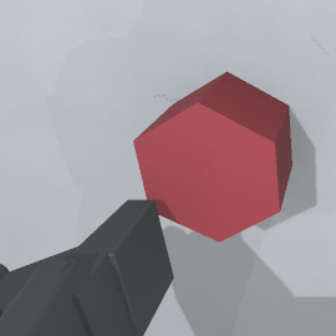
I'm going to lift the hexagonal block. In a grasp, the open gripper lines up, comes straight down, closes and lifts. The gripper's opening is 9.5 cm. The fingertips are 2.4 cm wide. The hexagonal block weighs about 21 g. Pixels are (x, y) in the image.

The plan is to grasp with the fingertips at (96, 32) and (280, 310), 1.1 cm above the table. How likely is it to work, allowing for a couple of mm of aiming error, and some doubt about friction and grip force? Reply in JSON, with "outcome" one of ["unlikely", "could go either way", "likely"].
{"outcome": "likely"}
